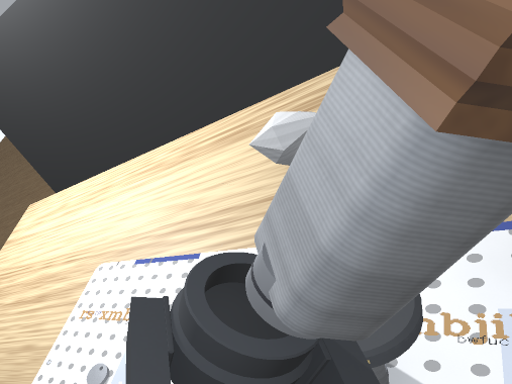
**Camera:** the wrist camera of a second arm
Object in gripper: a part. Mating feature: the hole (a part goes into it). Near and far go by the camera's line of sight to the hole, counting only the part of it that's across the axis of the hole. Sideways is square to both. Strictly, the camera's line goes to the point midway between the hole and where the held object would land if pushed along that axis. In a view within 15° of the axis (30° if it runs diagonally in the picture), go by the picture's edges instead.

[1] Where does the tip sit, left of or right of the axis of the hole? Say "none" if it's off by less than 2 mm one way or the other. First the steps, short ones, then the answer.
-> Tip at (292, 298), hole at (254, 297)
Gap along the axis ≈ 2.7 mm
Pushed straight in, it lands at (287, 307)
Its miss has a component of 33.5 px right
Scale that way ≈ 5.3 px/mm
Offset = 33.5 / 5.3 = 6.3 mm
=> right
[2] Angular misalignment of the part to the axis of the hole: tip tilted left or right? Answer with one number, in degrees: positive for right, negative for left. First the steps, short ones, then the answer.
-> Tip at (292, 298)
30 mm back along its center line: (401, 152)
If it were straight, that would be at (387, 147)
The difference has a component of 15.1 px right
At about 8.58 px/mm, that's 15.1 / 8.58 = 1.8 mm
Its back end leans asin(1.8 / 30) = 3° that way, so its tip points left
=> -3
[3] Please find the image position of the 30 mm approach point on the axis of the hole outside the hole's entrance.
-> (325, 156)
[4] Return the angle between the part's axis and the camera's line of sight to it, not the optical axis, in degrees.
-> 49°
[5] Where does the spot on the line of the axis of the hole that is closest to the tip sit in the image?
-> (258, 288)
